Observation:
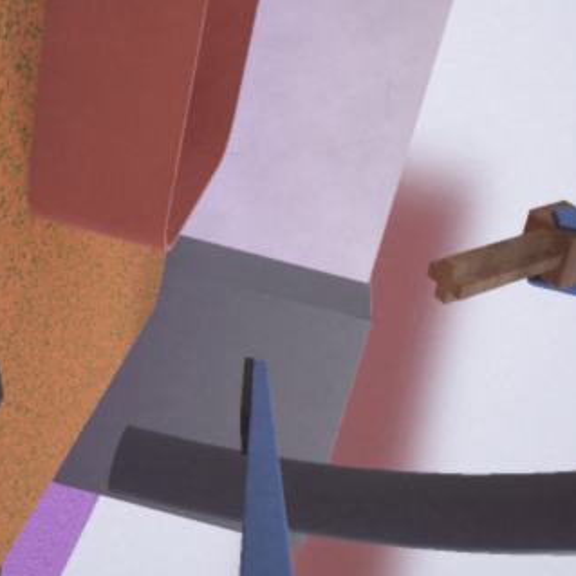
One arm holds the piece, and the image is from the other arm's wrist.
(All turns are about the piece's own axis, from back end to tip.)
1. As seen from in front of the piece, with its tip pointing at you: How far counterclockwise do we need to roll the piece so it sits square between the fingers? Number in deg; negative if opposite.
-9

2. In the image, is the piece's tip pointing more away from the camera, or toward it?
Toward
